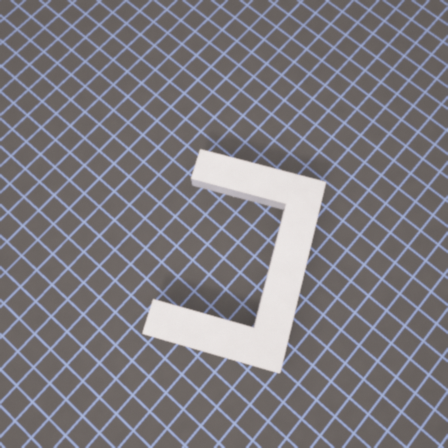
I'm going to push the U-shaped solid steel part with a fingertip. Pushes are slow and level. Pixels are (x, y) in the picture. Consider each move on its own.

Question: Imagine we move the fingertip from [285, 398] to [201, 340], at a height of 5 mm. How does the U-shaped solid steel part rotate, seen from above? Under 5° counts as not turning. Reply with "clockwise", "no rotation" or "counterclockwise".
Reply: clockwise

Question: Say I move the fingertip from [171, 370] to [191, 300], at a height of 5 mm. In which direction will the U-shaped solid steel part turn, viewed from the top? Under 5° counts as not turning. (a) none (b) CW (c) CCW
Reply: b

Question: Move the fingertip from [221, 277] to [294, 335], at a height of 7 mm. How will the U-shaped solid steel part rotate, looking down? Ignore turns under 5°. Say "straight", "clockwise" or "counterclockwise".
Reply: counterclockwise
